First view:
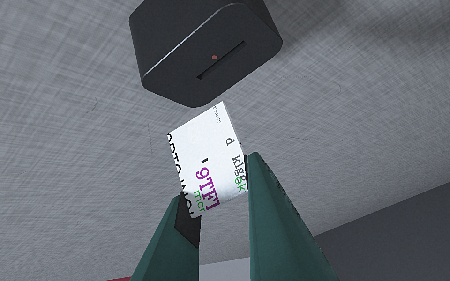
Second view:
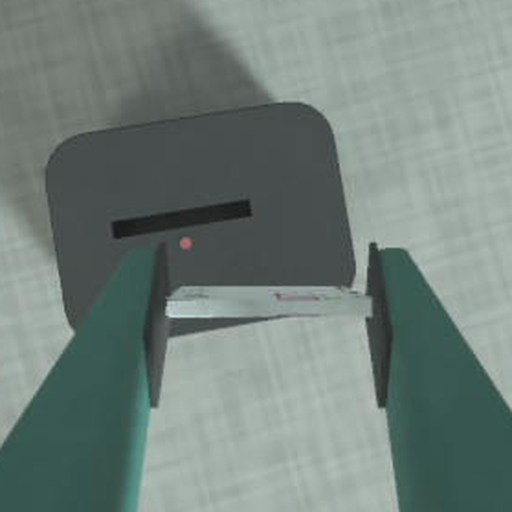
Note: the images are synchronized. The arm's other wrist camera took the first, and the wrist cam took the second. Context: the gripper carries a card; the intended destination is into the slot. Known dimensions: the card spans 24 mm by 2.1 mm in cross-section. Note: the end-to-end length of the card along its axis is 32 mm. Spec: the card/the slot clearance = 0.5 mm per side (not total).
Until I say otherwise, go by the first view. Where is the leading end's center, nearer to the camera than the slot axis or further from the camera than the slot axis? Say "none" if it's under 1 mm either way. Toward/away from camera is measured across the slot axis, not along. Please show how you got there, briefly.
Leading end at [195, 118], slot at [221, 61]
Gap along the axis ≈ 25.5 mm
Pushed straight in, it lands at [179, 63]
Its miss has a component of 10.2 px nearer to the camera
Scale that way ≈ 1.67 px/mm
Offset = 10.2 / 1.67 = 6.1 mm
Answer: nearer

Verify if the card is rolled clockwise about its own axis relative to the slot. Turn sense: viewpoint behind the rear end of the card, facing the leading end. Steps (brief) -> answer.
Across its leading end, its midline runs from [168, 134] to [223, 101]
Matched to the slot, that would run from [172, 136] to [220, 99]
So it's rolled about 9° clockwise
Answer: yes

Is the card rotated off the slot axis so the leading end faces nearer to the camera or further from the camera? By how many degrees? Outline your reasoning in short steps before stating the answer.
If it were straight, the card would be seen about 59° from end-on
It's seen about 60° from end-on
Its rear end leans 60 - 59 = 1° further from the camera, so its leading end points nearer to the camera
Answer: nearer, 1°

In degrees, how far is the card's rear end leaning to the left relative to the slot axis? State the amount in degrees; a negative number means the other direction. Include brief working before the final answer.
Leading end at [195, 118]
30 mm back along its center line: [221, 197]
If it were straight, that would be at [217, 198]
The difference has a component of 4.2 px to the right
At about 3.19 px/mm, that's 4.2 / 3.19 = 1.3 mm
Its rear end leans asin(1.3 / 30) = 2° that way, so its leading end points to the left
Answer: -2
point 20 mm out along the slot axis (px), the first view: [235, 101]
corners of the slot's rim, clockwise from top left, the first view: [196, 77], [243, 40], [248, 44], [201, 80]
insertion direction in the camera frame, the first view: [-0.27, -0.86, 0.44]
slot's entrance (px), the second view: [181, 219]
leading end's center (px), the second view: [261, 293]
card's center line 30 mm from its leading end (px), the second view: [268, 306]
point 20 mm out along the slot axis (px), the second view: [178, 218]
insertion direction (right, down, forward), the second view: [-0.07, 0.07, 0.99]
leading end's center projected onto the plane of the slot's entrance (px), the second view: [252, 282]

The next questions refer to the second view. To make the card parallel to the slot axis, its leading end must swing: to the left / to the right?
left

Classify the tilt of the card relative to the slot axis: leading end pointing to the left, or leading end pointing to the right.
right
